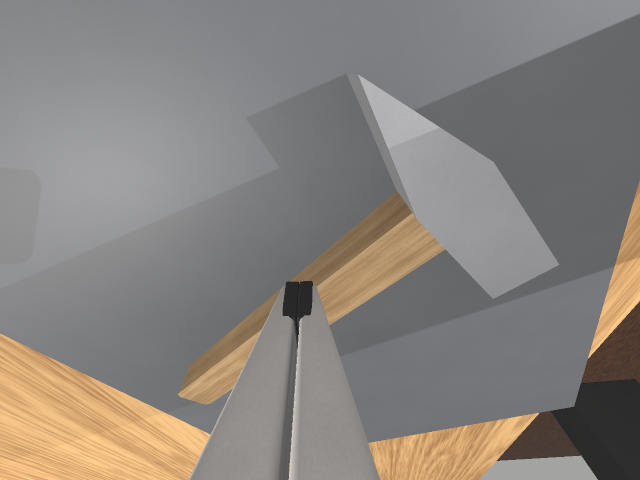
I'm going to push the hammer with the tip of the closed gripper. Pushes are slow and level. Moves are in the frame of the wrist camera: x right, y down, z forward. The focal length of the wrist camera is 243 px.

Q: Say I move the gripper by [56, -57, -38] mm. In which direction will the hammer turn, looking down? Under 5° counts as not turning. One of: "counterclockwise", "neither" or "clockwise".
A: clockwise
